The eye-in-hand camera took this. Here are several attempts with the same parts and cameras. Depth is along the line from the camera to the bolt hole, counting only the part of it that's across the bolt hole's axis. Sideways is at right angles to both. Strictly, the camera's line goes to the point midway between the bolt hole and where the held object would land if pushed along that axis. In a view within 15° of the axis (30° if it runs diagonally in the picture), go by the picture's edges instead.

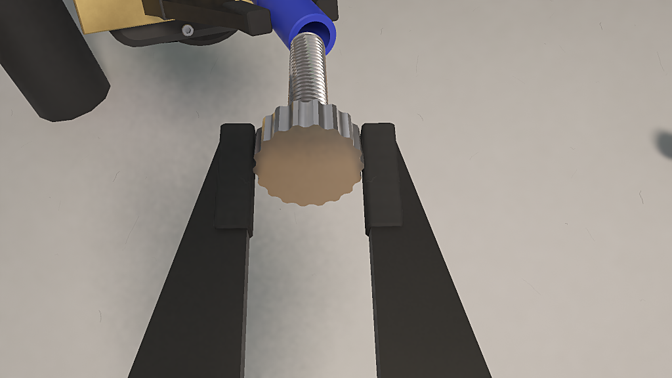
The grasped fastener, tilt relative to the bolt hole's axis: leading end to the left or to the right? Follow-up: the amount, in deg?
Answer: Right, 19°
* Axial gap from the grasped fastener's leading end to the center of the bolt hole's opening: 3 mm

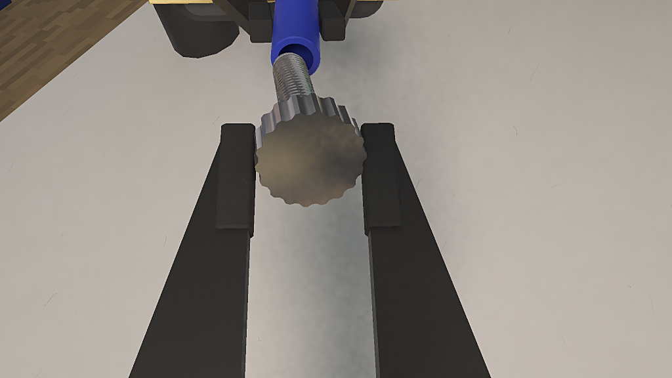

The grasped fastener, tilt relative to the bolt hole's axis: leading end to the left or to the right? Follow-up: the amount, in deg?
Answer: Left, 6°

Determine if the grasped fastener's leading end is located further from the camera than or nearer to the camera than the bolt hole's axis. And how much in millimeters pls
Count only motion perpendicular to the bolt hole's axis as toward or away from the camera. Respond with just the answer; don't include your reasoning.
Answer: 0 mm
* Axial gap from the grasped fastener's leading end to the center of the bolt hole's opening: 5 mm
